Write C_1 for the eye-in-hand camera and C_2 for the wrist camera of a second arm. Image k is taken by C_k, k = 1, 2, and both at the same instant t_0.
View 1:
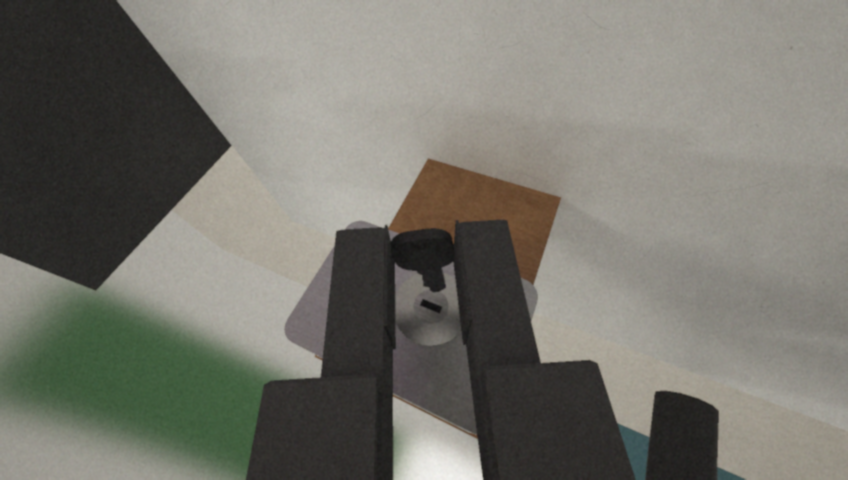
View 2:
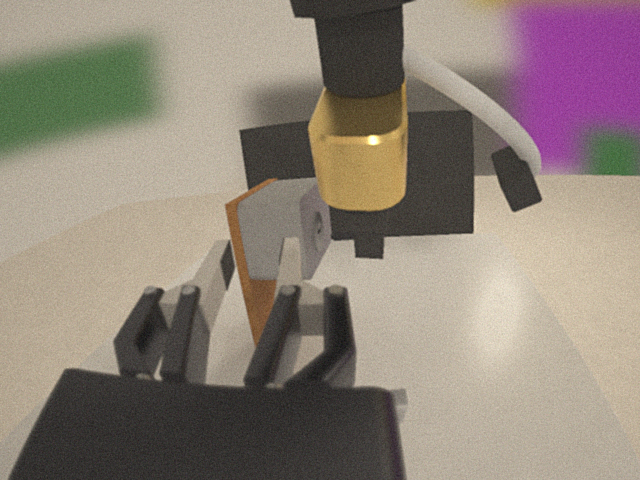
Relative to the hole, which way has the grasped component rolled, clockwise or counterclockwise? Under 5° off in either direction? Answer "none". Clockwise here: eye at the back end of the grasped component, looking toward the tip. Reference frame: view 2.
counterclockwise
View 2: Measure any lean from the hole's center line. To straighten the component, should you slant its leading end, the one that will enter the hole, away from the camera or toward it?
away
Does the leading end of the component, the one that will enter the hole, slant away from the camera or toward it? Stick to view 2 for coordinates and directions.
toward
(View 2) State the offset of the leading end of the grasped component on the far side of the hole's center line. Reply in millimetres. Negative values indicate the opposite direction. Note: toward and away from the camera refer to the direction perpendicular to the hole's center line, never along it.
+0.9
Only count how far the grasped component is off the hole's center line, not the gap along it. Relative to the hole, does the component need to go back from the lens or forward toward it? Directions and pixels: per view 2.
Forward toward the lens, 0.9 mm.
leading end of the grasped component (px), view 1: (435, 289)
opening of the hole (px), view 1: (431, 306)
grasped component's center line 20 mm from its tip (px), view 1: (428, 266)
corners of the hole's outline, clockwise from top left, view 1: (422, 298), (442, 306), (439, 313), (419, 305)
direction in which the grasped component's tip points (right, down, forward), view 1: [0.16, 0.52, 0.84]
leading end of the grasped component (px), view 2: (330, 236)
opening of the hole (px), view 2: (319, 231)
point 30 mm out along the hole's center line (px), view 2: (356, 229)
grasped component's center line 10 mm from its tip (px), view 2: (343, 235)
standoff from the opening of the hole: 9.1 mm
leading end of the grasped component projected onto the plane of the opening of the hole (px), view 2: (319, 236)
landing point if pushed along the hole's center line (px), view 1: (436, 296)
